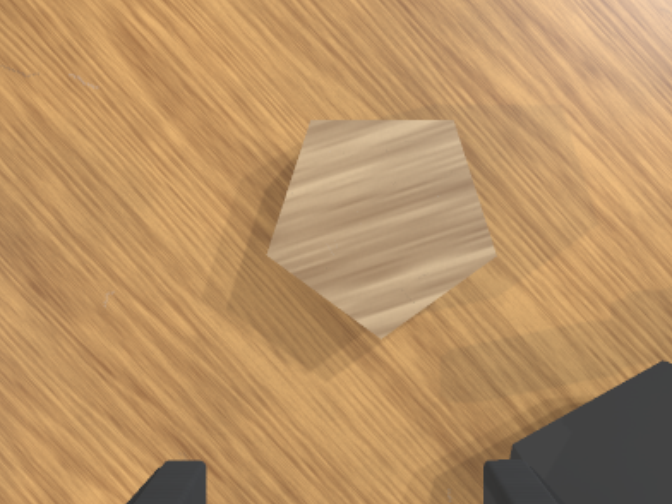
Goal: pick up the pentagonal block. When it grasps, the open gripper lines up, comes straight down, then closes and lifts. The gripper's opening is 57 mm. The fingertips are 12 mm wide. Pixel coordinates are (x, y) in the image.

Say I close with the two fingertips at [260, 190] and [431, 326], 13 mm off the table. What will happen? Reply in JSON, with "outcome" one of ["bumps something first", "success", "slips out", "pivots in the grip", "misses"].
{"outcome": "success"}
